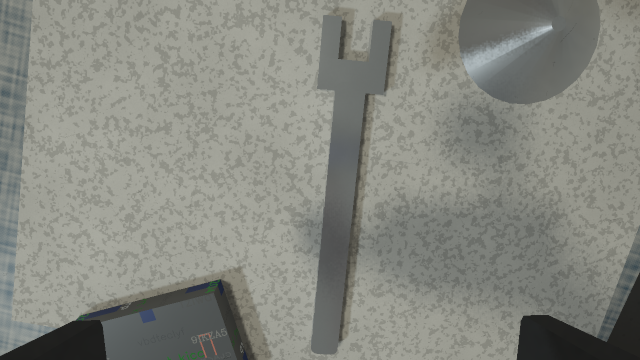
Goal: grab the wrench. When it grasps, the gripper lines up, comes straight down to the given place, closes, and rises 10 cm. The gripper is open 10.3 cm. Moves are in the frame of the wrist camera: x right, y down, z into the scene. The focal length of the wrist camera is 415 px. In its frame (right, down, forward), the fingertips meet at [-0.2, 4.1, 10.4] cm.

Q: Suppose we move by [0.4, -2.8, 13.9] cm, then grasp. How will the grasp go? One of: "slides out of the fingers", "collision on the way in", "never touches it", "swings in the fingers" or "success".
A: success

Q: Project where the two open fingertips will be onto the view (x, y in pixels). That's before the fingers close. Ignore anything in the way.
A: [236, 203] and [412, 202]

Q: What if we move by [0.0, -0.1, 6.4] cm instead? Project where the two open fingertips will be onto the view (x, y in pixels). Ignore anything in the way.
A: [187, 280] and [443, 278]
